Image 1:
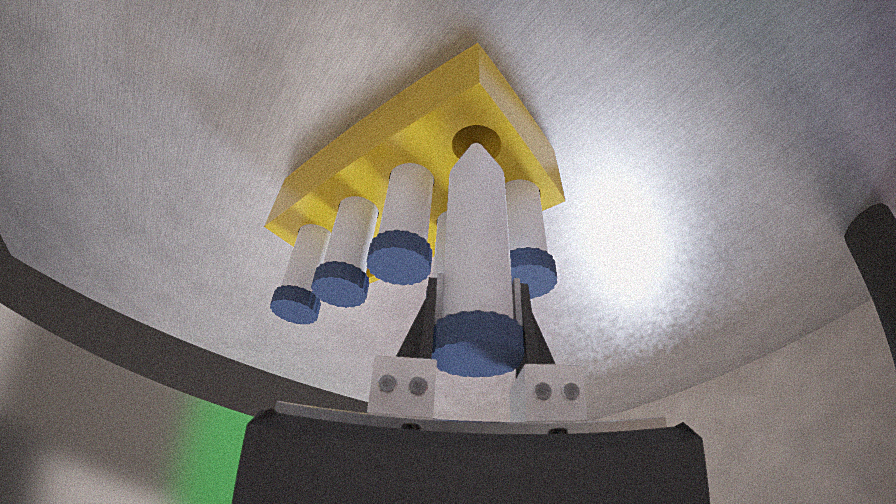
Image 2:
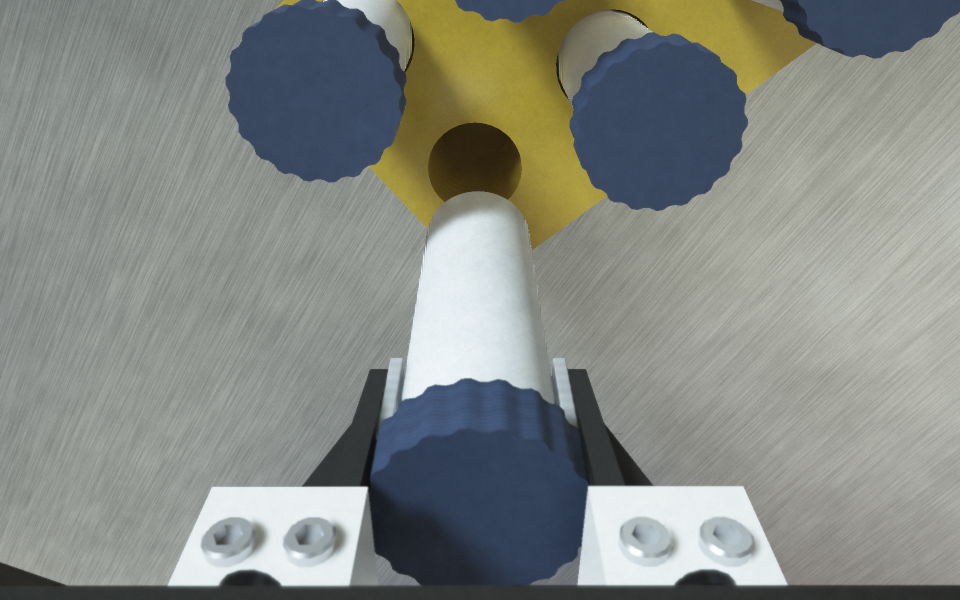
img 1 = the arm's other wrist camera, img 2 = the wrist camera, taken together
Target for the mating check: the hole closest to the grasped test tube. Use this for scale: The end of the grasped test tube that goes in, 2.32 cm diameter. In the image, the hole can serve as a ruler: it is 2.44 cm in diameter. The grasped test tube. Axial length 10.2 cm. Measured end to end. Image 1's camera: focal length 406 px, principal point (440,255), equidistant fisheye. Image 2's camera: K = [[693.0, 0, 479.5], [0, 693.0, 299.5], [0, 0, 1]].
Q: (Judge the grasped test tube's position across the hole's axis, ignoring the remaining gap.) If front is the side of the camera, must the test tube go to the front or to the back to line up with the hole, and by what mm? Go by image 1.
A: To the back, 5.8 mm.
